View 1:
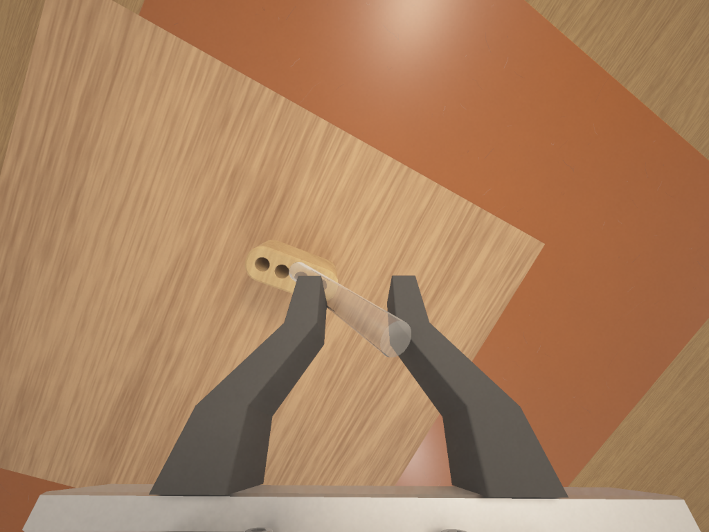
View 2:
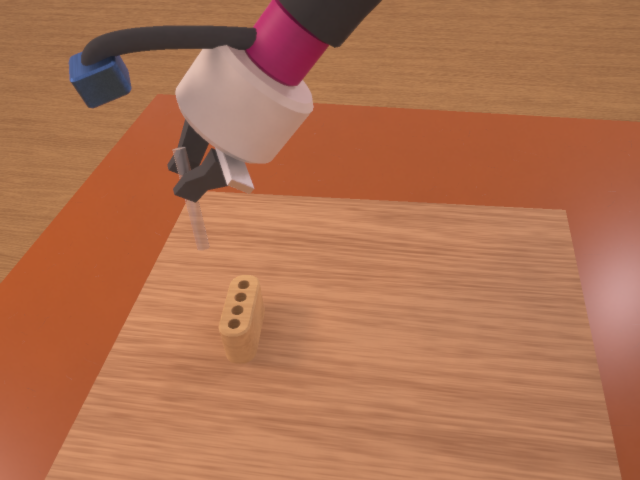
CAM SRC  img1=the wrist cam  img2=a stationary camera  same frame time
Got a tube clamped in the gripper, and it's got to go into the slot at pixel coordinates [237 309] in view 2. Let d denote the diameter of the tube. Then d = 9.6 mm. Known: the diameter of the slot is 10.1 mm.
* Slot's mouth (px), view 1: (281, 271)
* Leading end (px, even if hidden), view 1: (297, 271)
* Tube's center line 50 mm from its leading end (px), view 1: (343, 302)
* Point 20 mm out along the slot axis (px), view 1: (276, 279)
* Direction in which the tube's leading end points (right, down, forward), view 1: [-0.49, -0.20, 0.85]
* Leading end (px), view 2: (203, 248)
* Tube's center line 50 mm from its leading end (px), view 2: (188, 186)
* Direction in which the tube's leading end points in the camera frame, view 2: [0.17, 0.94, 0.31]
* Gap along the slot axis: 57.4 mm
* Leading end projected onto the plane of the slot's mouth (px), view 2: (216, 298)
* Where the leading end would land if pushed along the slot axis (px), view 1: (307, 251)
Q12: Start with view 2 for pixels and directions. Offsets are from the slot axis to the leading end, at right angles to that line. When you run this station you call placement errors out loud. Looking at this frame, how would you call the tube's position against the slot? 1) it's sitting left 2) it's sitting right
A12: 1
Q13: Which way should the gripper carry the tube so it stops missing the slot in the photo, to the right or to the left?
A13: It should carry it to the right.
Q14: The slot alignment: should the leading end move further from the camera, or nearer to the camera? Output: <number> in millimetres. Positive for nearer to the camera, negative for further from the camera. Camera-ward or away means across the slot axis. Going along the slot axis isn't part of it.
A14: 18.3
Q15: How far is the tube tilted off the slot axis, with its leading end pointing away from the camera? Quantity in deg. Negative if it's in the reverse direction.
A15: -24
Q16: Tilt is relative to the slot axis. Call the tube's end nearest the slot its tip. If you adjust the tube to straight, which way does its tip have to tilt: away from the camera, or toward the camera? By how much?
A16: Away from the camera, 24 degrees
